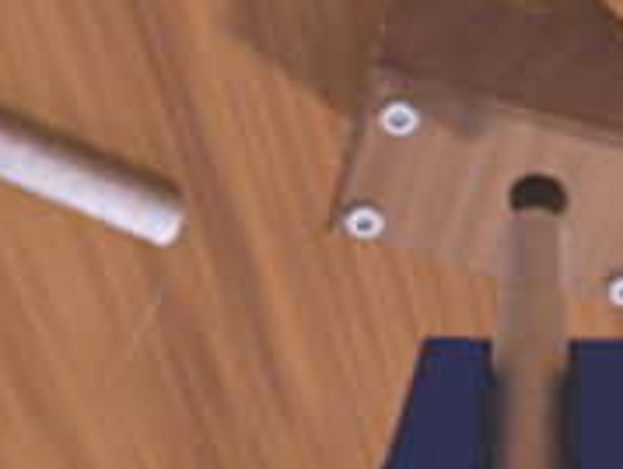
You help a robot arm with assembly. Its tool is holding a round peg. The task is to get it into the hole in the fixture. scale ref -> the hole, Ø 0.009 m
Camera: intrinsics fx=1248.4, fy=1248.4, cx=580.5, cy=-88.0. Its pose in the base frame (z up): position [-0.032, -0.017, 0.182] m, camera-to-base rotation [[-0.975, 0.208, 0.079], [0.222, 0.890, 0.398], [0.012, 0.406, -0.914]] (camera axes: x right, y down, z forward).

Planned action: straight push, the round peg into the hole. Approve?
No. Shift the round peg 0.0051 m farther from the camera. Then push it straight in.

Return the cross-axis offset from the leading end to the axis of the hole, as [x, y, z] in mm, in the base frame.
[1.2, 5.0, 0.0]

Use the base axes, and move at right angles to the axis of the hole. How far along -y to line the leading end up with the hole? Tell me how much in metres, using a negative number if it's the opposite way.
-0.0050

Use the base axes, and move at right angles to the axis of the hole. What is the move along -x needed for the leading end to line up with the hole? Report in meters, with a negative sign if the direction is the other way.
-0.0012

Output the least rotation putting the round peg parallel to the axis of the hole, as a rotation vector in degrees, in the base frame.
[0, 0, 0]

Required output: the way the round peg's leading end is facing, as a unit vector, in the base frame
[0.00, 0.00, -1.00]

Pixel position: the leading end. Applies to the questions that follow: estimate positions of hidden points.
(535, 229)

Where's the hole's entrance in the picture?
(537, 199)

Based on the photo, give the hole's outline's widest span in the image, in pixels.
60 px

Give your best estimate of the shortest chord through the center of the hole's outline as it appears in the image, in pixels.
49 px

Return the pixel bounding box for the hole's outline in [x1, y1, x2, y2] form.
[507, 174, 567, 223]

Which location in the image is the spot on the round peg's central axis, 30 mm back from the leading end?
(529, 396)

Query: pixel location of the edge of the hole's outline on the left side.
(506, 198)

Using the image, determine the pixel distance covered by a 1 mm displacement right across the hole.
6.8

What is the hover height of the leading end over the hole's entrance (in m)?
0.0135 m

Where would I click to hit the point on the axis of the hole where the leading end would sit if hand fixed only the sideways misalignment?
(535, 259)

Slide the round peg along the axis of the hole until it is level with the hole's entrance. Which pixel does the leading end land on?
(537, 170)

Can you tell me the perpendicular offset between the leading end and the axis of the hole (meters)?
0.0051 m
